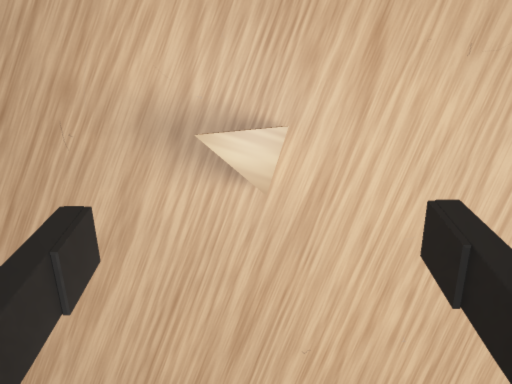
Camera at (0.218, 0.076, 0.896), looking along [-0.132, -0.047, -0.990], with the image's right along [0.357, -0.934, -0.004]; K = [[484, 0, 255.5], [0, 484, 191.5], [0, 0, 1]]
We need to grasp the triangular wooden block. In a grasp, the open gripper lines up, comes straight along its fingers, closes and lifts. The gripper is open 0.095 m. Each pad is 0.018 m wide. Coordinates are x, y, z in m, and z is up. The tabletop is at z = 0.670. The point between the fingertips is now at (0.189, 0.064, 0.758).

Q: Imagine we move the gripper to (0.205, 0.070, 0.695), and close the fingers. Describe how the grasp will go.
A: It slips out of the fingers as they lift.

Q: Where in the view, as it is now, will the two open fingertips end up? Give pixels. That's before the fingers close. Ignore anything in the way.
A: (144, 160) and (373, 156)

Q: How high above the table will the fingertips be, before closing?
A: 0.025 m

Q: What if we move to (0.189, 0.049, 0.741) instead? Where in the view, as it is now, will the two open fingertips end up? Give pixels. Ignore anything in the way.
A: (158, 238) and (448, 233)
